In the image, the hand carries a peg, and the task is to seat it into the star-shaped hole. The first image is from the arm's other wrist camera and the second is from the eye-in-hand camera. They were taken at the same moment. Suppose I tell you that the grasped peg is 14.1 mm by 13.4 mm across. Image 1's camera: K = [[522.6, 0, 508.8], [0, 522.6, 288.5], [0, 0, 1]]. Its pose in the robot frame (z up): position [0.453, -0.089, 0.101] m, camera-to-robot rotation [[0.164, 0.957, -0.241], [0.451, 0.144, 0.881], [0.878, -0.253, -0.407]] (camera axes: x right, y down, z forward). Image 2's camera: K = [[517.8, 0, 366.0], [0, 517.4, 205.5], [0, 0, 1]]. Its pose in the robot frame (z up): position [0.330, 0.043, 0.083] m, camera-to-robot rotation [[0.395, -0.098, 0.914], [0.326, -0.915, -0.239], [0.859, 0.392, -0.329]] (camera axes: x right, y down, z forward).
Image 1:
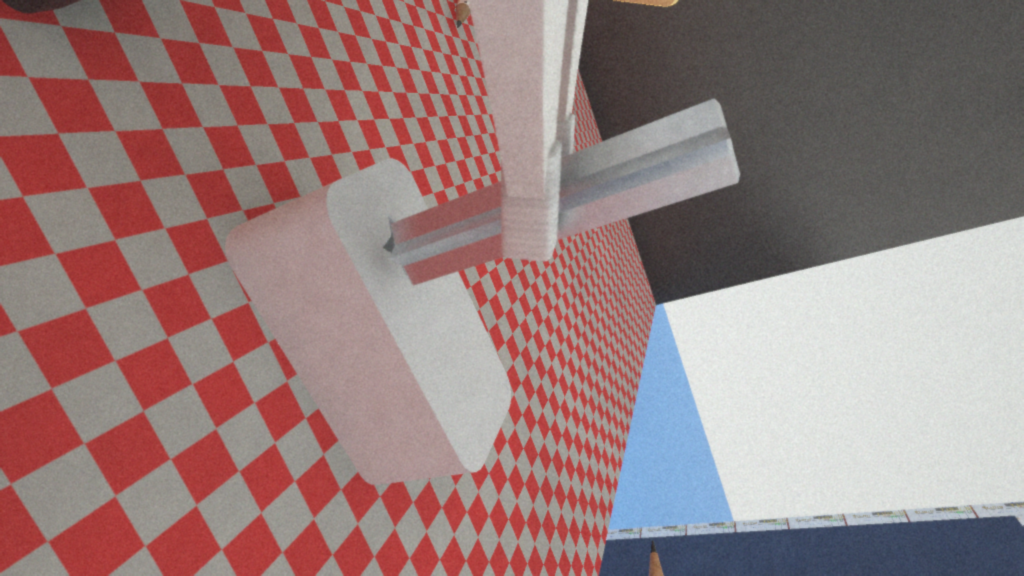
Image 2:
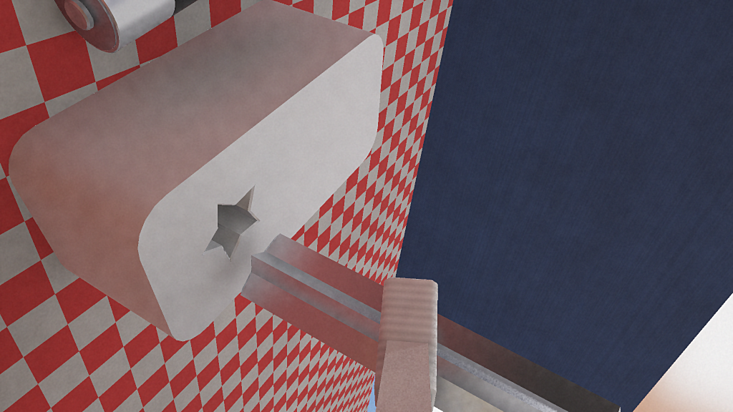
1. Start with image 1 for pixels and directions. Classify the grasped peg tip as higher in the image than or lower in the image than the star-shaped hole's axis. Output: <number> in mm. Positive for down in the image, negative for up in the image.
1.9
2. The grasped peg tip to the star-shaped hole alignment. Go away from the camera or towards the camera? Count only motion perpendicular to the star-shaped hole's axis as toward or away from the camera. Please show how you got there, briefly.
Image 1: tip at [405, 254], star-shaped hole at [404, 245]
Image 2: tip at [262, 265], star-shaped hole at [234, 225]
Let g be the gap along the axis, d the offset away from image 1's camera, and s the offset downward in image 1
s ≈ 1.9 mm
In image 1 it looks -0.4 mm out along the axis: 0.84 g + 0.55 d - 0.01 s = -0.4
In image 2 it looks 8.6 mm out along the axis: 0.86 g - 0.38 d + 0.35 s = 8.6
Solving: g = 5.3 mm, d = -8.8 mm
Answer: Away
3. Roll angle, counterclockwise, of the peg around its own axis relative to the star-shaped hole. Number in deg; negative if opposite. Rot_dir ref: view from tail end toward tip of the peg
5
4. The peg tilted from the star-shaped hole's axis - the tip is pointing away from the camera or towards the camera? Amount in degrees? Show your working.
If it were straight, the peg would be seen about 56° from end-on
It's seen about 56° from end-on
Its tail end leans 56 - 56 = 0°
Answer: 0°
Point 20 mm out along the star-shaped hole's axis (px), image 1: [475, 219]
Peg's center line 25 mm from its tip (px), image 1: [505, 218]
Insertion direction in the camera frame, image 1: [-0.88, 0.25, 0.41]
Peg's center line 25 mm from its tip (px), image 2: [370, 324]
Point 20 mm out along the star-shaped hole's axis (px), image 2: [321, 271]
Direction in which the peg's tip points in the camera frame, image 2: [-0.86, -0.39, 0.33]
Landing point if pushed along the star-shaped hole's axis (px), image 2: [241, 254]
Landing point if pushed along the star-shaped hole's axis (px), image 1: [386, 260]
